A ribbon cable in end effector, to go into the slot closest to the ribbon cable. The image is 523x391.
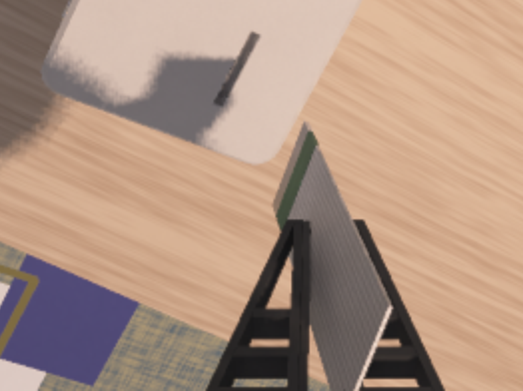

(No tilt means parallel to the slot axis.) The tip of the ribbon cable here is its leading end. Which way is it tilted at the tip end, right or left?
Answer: left

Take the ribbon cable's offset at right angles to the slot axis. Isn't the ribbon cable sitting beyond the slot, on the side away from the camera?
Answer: Yes

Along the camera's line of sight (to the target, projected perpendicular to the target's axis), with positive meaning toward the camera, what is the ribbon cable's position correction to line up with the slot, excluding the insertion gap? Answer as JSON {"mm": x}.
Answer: {"mm": 6}

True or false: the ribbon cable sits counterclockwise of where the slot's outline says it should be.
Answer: True.

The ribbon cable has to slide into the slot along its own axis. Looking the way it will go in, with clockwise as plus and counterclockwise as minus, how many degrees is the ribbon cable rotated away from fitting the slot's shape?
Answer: -5.7°

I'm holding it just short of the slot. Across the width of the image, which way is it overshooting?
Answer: To the right.

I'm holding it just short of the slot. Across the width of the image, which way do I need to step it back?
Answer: To the left.

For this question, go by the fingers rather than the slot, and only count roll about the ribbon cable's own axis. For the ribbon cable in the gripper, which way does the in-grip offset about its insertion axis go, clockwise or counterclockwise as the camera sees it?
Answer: clockwise

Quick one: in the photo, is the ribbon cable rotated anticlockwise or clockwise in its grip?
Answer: It's rotated clockwise in its grip.

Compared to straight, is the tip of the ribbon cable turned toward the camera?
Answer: No

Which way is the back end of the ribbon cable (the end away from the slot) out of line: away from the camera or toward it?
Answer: Toward it

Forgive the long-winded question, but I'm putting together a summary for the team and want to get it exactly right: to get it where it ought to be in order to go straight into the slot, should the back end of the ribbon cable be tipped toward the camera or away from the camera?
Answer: Away
